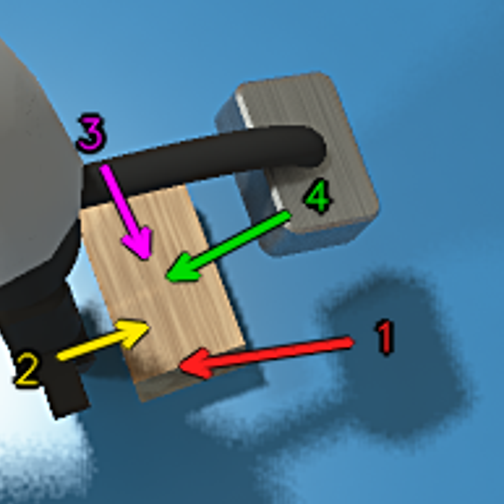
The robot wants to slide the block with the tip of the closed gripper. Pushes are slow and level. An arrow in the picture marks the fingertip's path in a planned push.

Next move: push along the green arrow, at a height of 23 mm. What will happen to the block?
It slides along with almost no turn.
